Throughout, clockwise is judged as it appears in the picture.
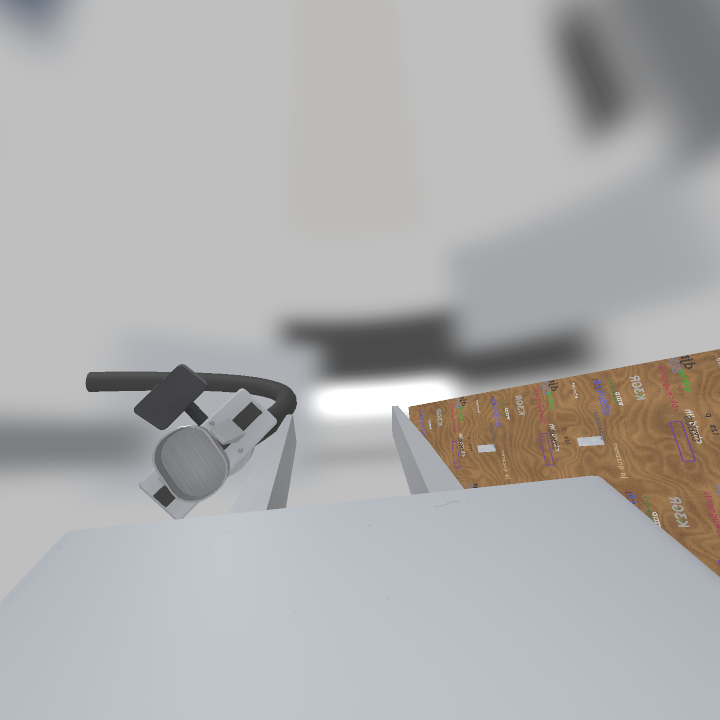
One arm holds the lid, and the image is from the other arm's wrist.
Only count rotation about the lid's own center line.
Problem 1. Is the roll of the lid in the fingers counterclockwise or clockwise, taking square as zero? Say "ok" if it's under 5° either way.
Clockwise
